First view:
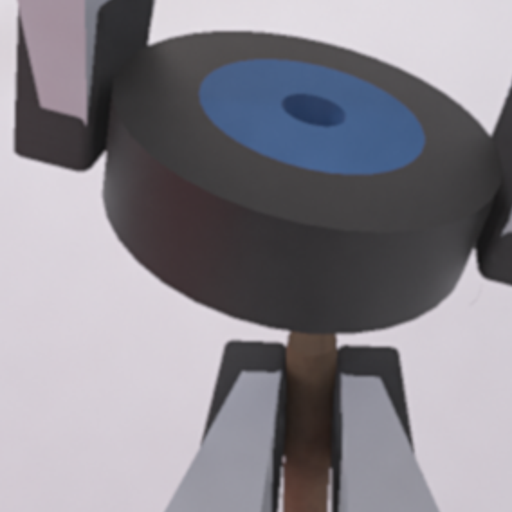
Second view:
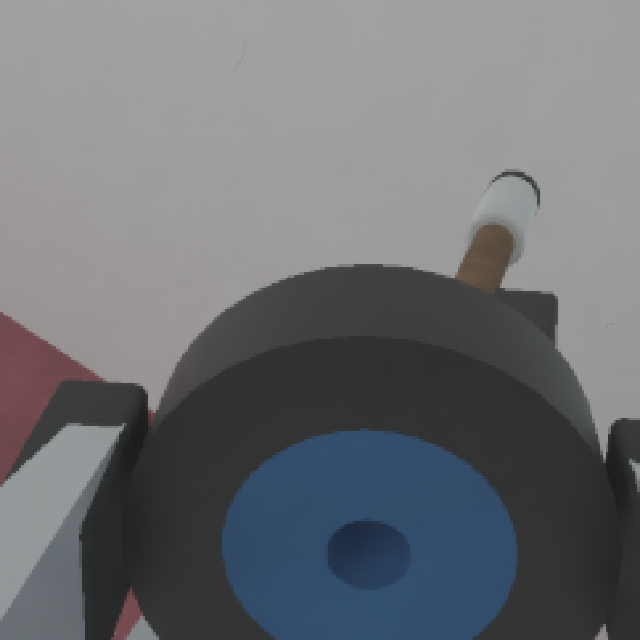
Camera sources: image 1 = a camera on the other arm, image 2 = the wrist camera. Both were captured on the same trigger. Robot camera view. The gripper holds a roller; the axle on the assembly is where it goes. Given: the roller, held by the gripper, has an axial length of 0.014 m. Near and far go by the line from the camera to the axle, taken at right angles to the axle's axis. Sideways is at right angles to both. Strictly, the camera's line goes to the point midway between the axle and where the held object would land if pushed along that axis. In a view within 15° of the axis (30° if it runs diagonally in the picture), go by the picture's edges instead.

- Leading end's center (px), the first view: (290, 203)
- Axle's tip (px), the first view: (312, 339)
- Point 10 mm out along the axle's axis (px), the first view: (315, 278)
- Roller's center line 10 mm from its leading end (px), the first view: (306, 138)
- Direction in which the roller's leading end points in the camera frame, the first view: [-0.23, 0.86, 0.45]
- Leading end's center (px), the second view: (374, 458)
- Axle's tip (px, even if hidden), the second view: (443, 365)
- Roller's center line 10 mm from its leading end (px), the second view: (370, 523)
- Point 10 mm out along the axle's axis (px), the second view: (428, 399)
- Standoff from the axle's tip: 22.0 mm
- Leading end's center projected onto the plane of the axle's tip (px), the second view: (414, 373)
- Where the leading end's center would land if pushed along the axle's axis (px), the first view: (285, 344)
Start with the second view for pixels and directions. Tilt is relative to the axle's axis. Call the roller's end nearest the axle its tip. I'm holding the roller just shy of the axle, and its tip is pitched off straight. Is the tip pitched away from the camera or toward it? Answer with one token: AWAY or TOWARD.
TOWARD
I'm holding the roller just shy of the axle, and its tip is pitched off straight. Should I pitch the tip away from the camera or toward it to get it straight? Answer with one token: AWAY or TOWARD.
AWAY
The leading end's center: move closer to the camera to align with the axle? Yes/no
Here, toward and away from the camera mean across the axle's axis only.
Yes
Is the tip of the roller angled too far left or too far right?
Too far left
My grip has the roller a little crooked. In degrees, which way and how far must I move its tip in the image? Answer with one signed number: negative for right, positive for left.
-14°
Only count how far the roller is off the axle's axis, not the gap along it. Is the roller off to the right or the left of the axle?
It's off to the left.
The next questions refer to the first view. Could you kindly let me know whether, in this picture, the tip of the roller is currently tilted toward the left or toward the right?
The tip is tilted toward the left.
